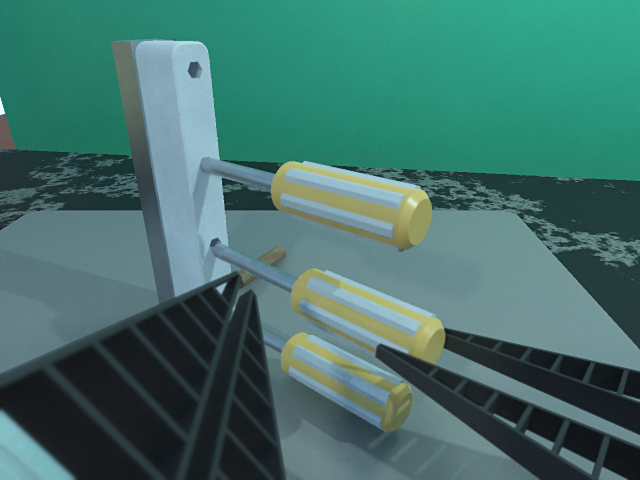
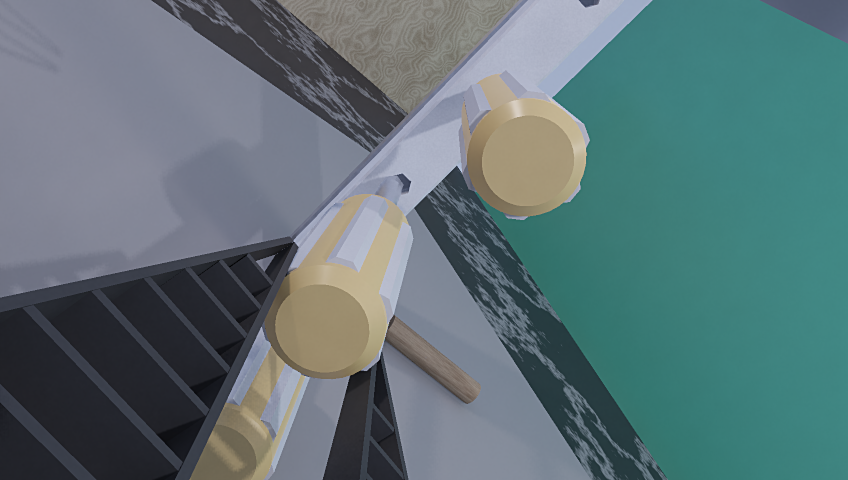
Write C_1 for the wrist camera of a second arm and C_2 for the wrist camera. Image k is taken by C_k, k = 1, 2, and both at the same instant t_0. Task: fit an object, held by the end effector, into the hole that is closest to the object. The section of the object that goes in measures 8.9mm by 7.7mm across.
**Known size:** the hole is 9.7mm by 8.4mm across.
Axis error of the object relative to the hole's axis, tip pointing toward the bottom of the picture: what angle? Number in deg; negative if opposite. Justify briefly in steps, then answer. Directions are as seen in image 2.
Tip at (392, 185)
50 mm back along its center line: (377, 215)
If it were straight, that would be at (381, 219)
The difference has a component of 4.0 px toward the top of the picture
At about 2.96 px/mm, that's 4.0 / 2.96 = 1.4 mm
Its tail end leans asin(1.4 / 50) = 2° that way, so its tip points toward the bottom of the picture
Final answer: 2
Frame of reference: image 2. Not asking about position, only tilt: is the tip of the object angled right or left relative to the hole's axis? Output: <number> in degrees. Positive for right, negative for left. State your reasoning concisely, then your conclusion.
Tip at (392, 185)
50 mm back along its center line: (377, 215)
If it were straight, that would be at (381, 219)
The difference has a component of 3.8 px left
At about 3.06 px/mm, that's 3.8 / 3.06 = 1.2 mm
Its tail end leans asin(1.2 / 50) = 1° that way, so its tip points right
Final answer: 1
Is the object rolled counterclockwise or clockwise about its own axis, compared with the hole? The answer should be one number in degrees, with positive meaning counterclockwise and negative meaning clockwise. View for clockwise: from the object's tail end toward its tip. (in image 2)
-10
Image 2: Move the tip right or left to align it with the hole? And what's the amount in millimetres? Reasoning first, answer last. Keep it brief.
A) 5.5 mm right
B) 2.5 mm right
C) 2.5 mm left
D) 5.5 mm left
Tip at (392, 185), hole at (399, 184)
Gap along the axis ≈ 4.5 mm
Pushed straight in, it lands at (393, 182)
Its miss has a component of 6.2 px left
Scale that way ≈ 2.51 px/mm
Offset = 6.2 / 2.51 = 2.5 mm
Final answer: B
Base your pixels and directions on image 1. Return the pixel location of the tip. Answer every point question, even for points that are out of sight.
(217, 249)
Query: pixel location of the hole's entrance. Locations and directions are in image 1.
(215, 244)
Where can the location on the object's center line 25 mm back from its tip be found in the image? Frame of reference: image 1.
(244, 262)
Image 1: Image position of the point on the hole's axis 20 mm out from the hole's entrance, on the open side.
(237, 253)
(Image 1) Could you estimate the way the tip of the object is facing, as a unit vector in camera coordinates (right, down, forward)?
[-0.74, -0.28, 0.62]
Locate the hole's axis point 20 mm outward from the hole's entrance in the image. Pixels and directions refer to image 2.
(396, 196)
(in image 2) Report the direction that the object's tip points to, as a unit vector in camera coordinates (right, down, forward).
[0.05, -0.27, 0.96]
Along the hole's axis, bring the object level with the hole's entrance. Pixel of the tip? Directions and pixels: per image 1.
(212, 247)
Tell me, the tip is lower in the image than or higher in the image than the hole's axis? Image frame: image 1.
lower
